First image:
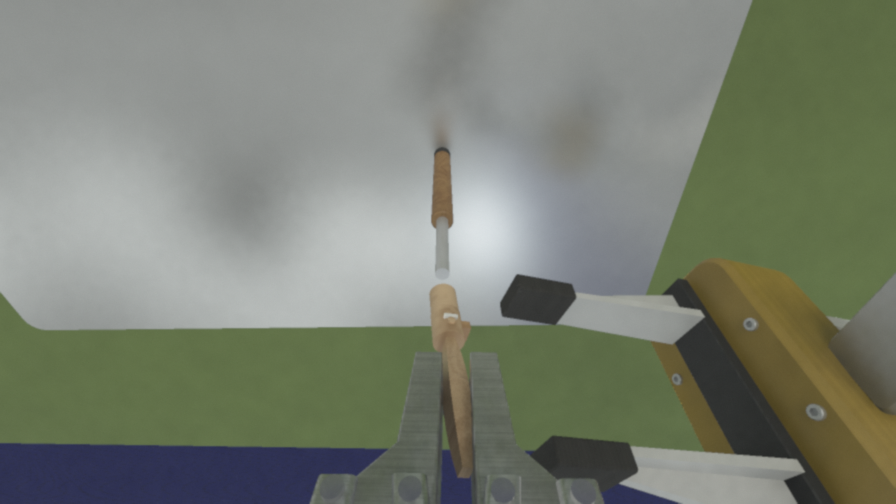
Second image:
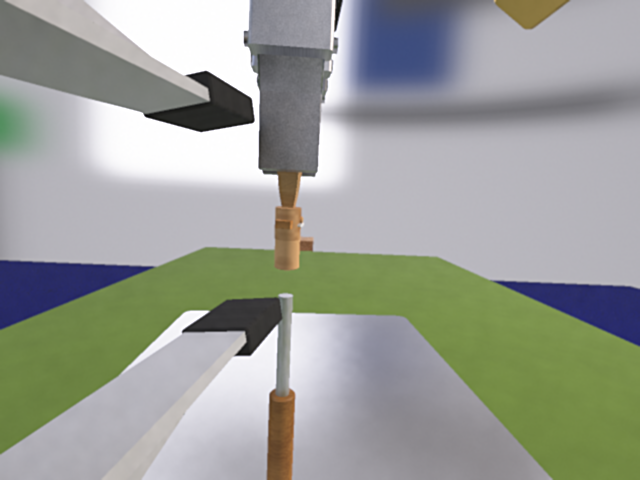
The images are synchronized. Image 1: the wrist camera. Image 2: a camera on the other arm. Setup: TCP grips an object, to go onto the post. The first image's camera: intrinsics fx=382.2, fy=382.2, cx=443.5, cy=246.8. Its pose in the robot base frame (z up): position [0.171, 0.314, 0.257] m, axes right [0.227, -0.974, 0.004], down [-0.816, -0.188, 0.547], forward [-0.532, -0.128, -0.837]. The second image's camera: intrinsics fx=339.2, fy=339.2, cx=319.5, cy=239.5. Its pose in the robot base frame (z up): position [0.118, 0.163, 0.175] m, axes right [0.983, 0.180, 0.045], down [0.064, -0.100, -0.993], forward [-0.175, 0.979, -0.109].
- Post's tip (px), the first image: [442, 274]
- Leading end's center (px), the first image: [442, 293]
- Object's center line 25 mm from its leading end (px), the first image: [449, 344]
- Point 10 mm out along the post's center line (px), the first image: [442, 290]
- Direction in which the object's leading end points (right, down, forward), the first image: [-0.09, -0.54, 0.83]
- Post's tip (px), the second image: [285, 295]
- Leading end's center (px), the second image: [286, 267]
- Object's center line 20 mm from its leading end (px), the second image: [288, 217]
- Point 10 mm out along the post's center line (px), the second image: [286, 271]
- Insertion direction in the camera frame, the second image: [-0.04, 0.99, 0.11]
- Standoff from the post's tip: 11.8 mm
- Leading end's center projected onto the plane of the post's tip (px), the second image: [285, 295]
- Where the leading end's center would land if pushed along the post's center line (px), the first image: [442, 274]

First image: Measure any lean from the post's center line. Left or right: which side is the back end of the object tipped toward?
Right

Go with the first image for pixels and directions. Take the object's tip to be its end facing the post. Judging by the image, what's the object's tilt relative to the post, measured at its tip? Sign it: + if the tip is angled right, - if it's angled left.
-5°

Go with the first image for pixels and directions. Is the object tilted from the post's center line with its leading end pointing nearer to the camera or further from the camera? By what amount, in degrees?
0°

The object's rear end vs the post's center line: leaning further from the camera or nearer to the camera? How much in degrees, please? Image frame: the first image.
0°

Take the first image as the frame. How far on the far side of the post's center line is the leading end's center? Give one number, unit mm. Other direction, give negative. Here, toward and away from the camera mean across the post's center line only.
0.1
